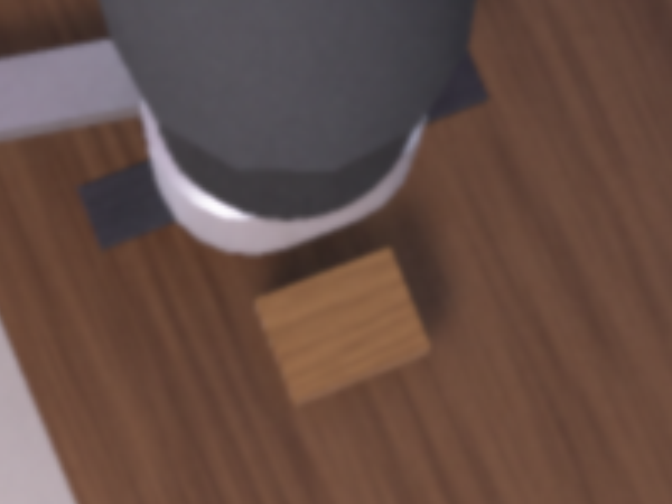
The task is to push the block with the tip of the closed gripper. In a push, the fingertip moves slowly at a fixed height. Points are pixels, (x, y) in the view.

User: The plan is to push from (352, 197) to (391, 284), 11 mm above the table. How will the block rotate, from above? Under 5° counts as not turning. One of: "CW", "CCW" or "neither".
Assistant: CW
